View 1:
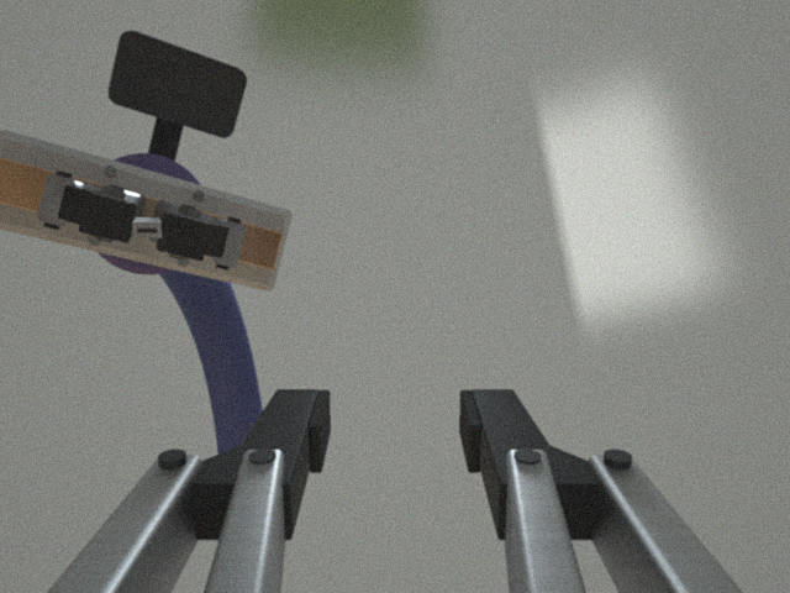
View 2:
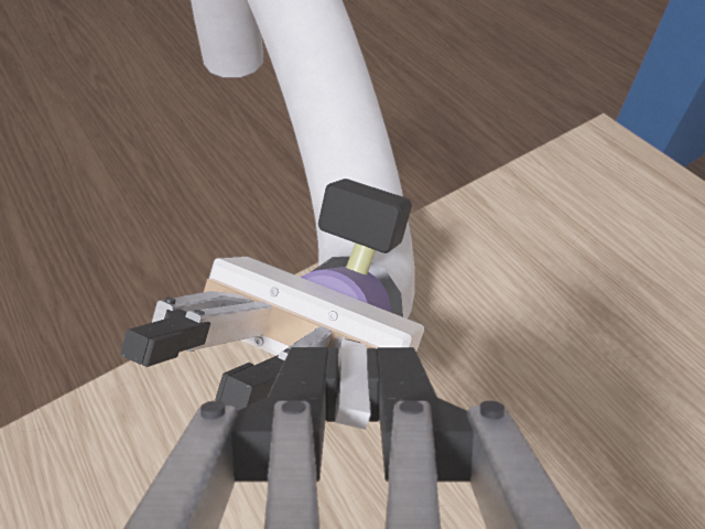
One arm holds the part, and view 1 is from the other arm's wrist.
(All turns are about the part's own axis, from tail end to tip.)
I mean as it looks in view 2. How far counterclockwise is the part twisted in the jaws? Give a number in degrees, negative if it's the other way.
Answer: -14
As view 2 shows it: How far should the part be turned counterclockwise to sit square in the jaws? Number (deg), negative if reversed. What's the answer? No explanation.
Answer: 14
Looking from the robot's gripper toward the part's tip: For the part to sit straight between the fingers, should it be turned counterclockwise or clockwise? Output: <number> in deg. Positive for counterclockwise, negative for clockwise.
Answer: 14
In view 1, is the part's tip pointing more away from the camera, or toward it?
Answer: toward
